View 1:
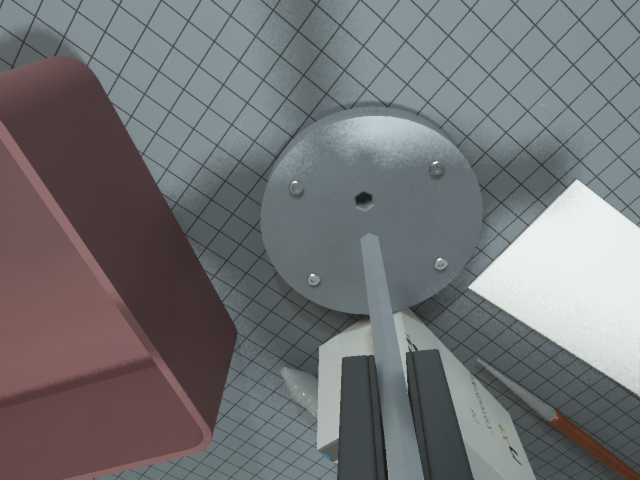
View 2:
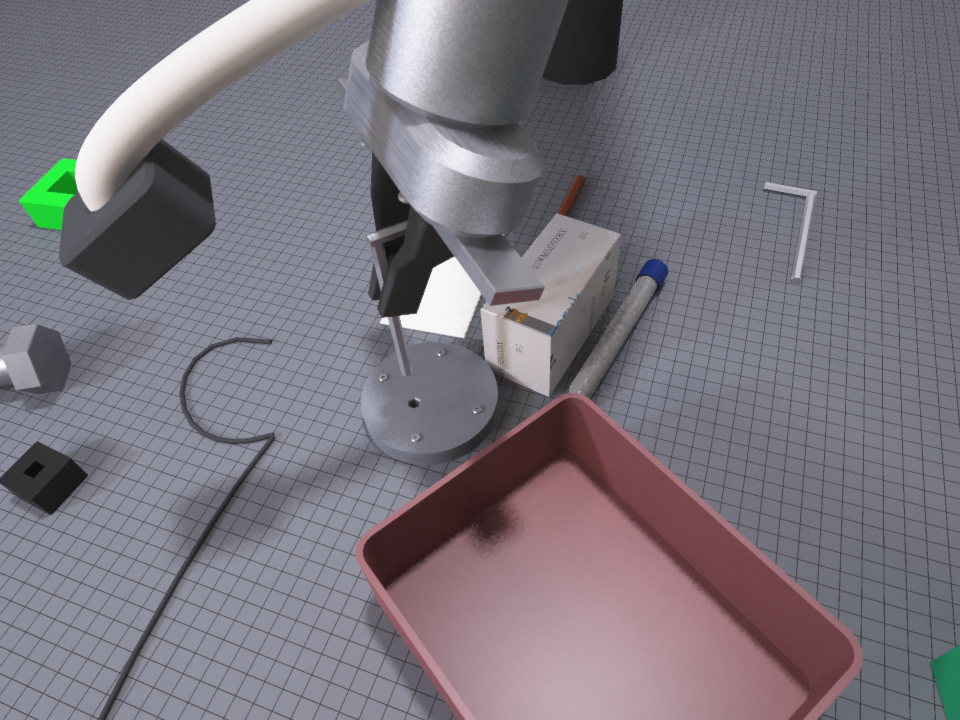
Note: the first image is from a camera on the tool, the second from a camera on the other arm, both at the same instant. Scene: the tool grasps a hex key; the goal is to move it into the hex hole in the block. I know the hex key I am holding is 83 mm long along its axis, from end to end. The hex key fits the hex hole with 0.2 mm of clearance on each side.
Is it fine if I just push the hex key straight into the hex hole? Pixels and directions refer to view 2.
Yes. It's lined up and straight, so guide it straight in.
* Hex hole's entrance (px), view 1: [364, 201]
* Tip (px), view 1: [369, 241]
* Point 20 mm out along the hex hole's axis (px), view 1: [369, 233]
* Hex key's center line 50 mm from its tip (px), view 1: [392, 390]
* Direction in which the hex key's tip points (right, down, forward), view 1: [0.00, -0.49, 0.87]
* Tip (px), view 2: [407, 372]
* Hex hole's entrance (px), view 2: [414, 402]
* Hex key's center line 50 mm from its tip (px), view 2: [388, 296]
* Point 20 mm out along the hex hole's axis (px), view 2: [408, 378]
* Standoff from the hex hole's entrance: 24.3 mm
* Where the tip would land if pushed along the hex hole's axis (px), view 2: [414, 403]
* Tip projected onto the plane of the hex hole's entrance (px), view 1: [363, 201]
